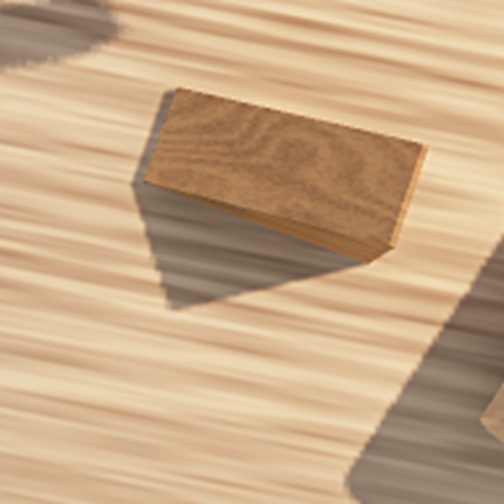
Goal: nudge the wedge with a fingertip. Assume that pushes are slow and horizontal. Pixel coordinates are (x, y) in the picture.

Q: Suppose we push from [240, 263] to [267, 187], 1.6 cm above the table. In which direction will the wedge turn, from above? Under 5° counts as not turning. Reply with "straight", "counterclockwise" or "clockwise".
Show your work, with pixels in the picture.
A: In the picture, it goes mostly up.
The center of mass is at [312, 180].
The push's line passes left of the center of mass.
Pushing up, left of the center of mass, turns it clockwise.
Answer: clockwise
